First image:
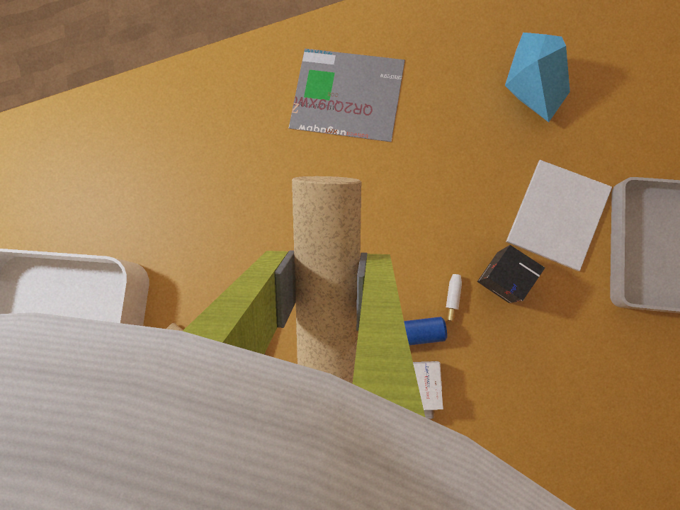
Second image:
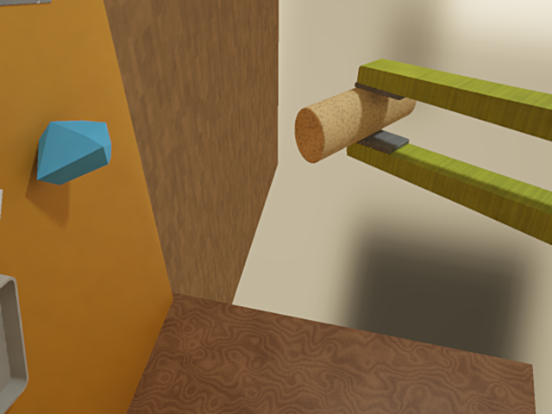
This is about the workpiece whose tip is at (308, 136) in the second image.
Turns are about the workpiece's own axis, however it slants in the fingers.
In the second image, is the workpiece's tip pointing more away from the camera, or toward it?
toward
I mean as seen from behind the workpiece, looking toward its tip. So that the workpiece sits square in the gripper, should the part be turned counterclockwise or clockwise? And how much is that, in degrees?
counterclockwise, 14°
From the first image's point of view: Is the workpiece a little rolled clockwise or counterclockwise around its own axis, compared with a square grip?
clockwise
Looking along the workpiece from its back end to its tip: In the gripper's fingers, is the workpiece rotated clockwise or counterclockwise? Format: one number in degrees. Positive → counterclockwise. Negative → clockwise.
-14
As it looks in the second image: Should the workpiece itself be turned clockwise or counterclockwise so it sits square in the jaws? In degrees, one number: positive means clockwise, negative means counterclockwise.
14
